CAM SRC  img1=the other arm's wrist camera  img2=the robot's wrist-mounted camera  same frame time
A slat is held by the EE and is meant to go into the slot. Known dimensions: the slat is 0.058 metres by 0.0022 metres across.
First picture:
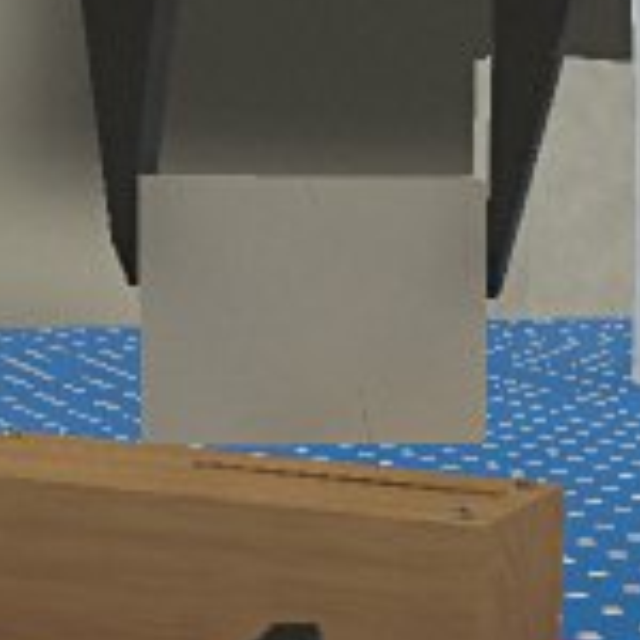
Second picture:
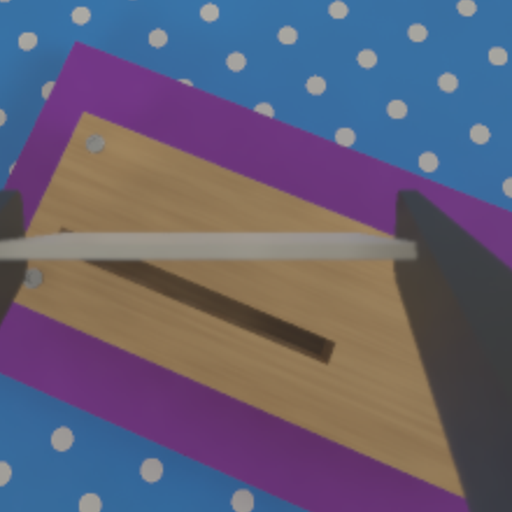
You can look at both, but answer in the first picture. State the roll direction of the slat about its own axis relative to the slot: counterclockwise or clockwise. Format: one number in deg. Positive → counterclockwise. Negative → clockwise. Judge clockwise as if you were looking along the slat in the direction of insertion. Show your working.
Across its leading end, its midline runs from (143, 445) to (483, 443)
Matched to the slot, that would run from (167, 440) to (471, 448)
So it's rolled about 22° counterclockwise
Answer: 22
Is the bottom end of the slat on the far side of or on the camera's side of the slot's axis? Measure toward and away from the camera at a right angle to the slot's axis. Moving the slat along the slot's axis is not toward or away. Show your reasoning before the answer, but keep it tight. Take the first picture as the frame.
Leading end at (314, 444), slot at (345, 479)
Gap along the axis ≈ 7.9 mm
Pushed straight in, it lands at (313, 489)
Its miss has a component of 11.0 px towards the camera
Scale that way ≈ 1.08 px/mm
Offset = 11.0 / 1.08 = 10.2 mm
Answer: Camera's side
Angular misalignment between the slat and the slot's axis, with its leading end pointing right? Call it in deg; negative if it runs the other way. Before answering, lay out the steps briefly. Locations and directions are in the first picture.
Leading end at (314, 444)
30 mm back along its center line: (314, 267)
If it were straight, that would be at (318, 268)
The difference has a component of 4.6 px left
At about 5.99 px/mm, that's 4.6 / 5.99 = 0.8 mm
Its tail end leans asin(0.8 / 30) = 2° that way, so its leading end points right
Answer: 2
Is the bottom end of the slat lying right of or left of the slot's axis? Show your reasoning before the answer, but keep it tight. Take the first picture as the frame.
Leading end at (314, 444), slot at (345, 479)
Gap along the axis ≈ 7.9 mm
Pushed straight in, it lands at (313, 489)
Its miss has a component of 31.2 px left
Scale that way ≈ 5.82 px/mm
Offset = 31.2 / 5.82 = 5.4 mm
Answer: Left
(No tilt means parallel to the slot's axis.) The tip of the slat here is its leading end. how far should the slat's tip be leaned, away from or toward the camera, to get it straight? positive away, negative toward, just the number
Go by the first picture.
+5°
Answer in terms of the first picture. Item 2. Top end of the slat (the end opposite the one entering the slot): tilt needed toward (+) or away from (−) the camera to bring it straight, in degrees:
5°
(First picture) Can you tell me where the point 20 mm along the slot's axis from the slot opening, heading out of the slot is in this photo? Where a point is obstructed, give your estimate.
(348, 366)
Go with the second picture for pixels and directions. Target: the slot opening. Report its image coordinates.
(191, 294)
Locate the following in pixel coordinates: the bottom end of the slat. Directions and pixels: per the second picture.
(212, 238)
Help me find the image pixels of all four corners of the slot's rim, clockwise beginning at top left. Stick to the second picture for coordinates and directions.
(61, 226), (336, 342), (328, 365), (51, 247)
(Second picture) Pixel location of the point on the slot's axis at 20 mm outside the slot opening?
(181, 296)
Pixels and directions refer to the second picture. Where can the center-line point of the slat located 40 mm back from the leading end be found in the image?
(205, 249)
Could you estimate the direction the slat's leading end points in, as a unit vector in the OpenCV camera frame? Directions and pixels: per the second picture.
[-0.03, 0.19, 0.98]
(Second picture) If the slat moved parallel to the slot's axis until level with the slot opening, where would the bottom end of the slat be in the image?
(214, 240)
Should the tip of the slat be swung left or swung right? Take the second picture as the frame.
It should be swung right.
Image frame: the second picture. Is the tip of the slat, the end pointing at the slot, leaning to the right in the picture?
No
